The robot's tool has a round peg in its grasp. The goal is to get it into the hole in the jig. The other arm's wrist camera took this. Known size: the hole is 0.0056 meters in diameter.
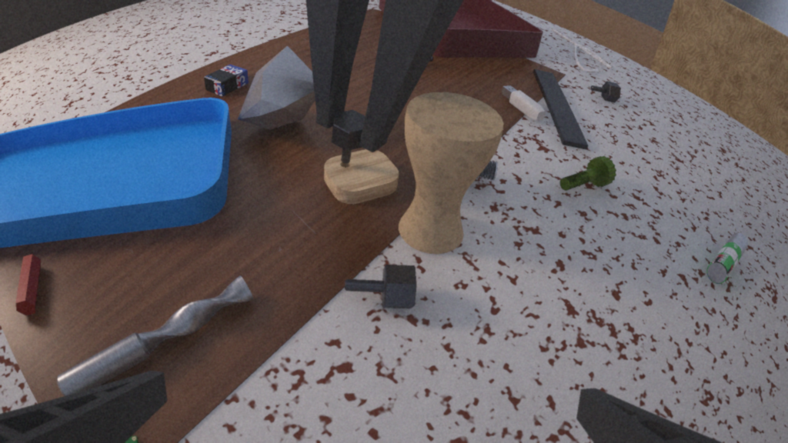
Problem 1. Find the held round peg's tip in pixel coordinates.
[345, 161]
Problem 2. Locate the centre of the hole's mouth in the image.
[345, 164]
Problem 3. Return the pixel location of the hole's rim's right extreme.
[350, 164]
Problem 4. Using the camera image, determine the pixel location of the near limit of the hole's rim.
[345, 167]
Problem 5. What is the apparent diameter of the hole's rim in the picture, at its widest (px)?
10
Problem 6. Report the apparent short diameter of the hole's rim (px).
6
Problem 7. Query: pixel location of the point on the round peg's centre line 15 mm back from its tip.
[348, 140]
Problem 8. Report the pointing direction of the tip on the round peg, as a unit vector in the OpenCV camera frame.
[-0.18, 0.61, 0.77]
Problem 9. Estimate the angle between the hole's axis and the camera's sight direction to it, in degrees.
54
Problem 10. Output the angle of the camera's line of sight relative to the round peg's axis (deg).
46
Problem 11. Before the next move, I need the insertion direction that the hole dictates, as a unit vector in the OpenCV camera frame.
[-0.09, 0.72, 0.69]
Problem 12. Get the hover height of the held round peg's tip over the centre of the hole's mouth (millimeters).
3.1
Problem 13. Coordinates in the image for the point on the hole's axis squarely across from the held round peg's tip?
[345, 159]
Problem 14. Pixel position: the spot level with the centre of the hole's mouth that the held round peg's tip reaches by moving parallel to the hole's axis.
[345, 165]
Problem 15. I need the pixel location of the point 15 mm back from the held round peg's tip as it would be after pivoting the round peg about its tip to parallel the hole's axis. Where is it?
[346, 137]
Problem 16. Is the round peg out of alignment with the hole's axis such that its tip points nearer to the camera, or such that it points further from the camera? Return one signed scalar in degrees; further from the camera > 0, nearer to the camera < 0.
8
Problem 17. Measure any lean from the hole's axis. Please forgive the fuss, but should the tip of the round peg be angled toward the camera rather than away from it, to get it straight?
Yes
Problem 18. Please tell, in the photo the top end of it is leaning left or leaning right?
right
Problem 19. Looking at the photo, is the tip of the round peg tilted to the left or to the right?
To the left.
